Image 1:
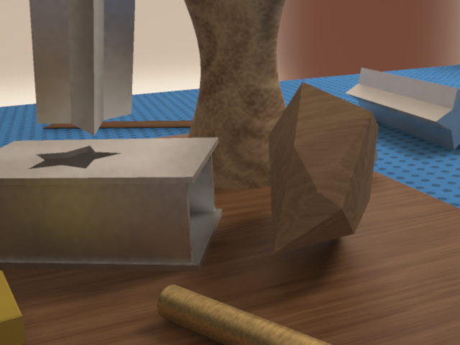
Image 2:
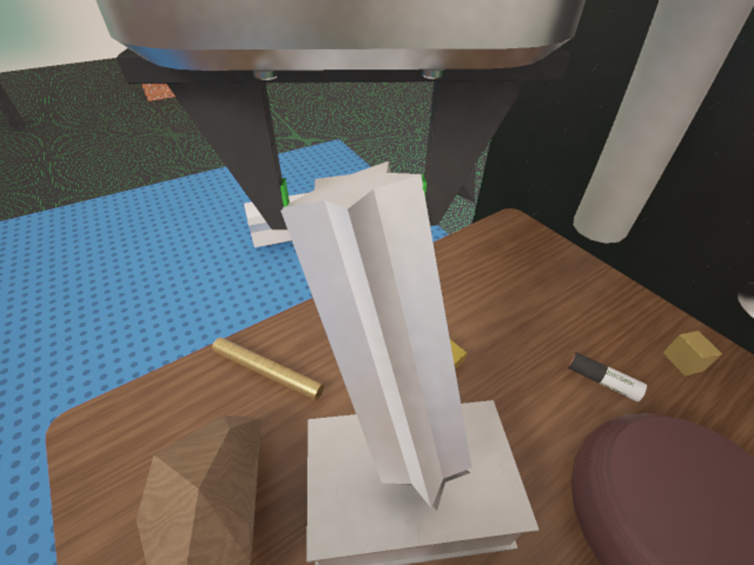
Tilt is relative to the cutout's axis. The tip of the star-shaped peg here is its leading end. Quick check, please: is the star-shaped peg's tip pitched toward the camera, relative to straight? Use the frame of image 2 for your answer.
Yes
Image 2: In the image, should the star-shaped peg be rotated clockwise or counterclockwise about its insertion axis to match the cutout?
counterclockwise
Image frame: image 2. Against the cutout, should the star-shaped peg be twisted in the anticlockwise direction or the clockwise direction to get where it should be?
anticlockwise
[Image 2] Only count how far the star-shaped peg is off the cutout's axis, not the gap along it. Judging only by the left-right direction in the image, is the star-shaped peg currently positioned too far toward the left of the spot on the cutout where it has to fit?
Yes
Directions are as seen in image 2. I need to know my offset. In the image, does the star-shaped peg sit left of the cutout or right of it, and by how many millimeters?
Left of it, 1.7 mm
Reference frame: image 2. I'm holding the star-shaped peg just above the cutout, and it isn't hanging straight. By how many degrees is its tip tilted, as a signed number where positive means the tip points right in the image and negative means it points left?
18°
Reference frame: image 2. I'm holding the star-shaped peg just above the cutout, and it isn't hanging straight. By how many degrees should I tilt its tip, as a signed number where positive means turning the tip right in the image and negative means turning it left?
-18°
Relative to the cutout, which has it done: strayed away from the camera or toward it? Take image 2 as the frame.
toward
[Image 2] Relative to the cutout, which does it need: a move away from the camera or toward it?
away
